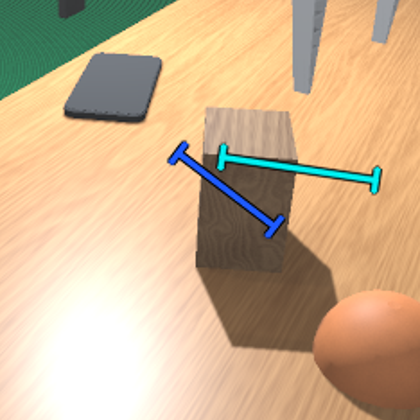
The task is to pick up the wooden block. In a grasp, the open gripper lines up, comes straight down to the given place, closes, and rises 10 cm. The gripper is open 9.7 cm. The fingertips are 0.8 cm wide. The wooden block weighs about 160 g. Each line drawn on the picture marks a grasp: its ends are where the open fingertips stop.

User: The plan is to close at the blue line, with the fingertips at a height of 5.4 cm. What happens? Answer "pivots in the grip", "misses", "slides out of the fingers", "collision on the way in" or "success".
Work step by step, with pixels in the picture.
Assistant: Open fingertips: (178, 153) and (274, 226)
Way in: clear.
The fingers overlap it by 2.5 cm from their tips.
They meet a corner or a slope.
That's too steep for friction to hold.
Answer: slides out of the fingers
